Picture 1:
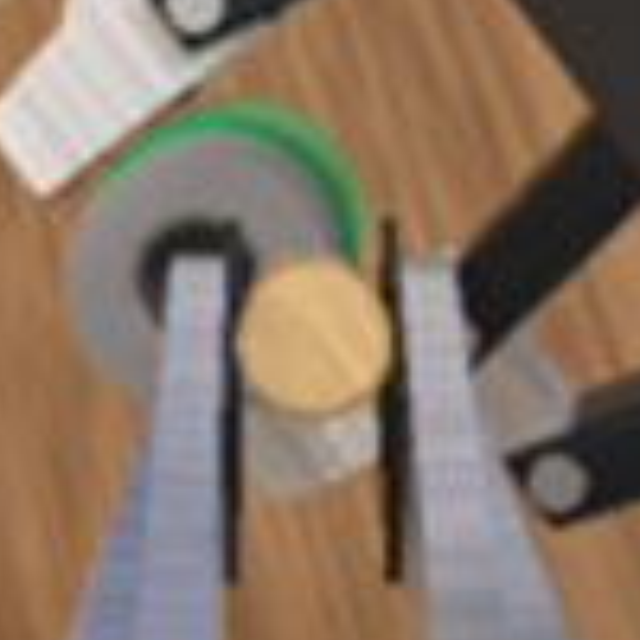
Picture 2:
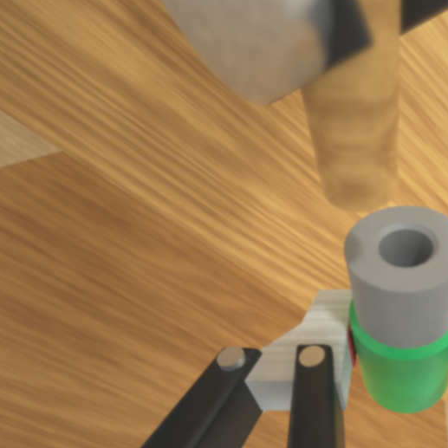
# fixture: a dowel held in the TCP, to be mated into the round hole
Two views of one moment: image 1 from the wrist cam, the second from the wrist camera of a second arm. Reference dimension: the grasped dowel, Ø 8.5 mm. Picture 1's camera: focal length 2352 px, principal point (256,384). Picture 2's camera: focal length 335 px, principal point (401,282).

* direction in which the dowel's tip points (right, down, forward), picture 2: [-0.02, 0.57, 0.82]
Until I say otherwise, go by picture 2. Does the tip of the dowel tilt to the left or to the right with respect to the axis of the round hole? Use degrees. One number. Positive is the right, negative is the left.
-2
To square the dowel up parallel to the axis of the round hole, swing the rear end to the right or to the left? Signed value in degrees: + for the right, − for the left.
-2
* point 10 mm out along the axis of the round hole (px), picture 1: (184,302)
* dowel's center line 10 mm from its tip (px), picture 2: (351,101)
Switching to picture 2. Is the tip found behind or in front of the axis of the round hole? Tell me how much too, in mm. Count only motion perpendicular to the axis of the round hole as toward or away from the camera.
in front, 6.9 mm
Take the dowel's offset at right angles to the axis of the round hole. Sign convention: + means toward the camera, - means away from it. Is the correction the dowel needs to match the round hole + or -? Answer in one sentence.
The correction is -.
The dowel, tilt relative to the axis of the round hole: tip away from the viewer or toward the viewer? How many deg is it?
away, 6°
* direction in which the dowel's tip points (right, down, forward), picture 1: [0.01, -0.09, 1.00]
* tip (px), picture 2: (360,189)
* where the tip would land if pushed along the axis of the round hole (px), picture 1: (315,280)
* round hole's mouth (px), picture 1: (197,283)
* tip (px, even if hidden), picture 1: (306,310)
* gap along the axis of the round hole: 15.3 mm
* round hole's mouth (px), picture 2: (405,243)
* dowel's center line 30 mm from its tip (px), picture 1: (314,342)
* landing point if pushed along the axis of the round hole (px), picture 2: (371,277)
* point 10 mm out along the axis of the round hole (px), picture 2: (405,191)
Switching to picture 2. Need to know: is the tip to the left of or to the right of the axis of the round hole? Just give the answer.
left
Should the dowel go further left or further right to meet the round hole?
right
